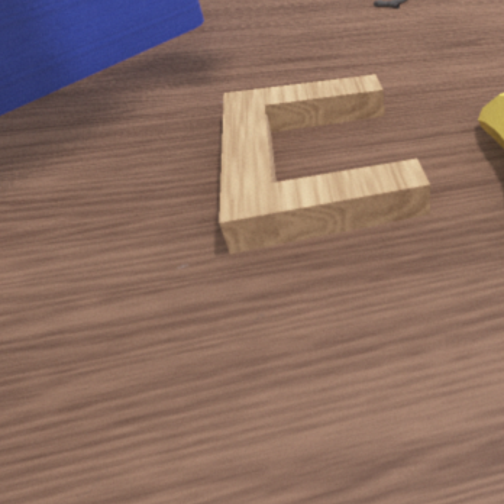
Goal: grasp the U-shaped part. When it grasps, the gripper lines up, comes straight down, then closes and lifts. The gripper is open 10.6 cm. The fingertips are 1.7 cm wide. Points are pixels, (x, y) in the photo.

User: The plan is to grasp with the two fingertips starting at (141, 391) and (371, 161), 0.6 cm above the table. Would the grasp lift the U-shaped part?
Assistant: Yes.
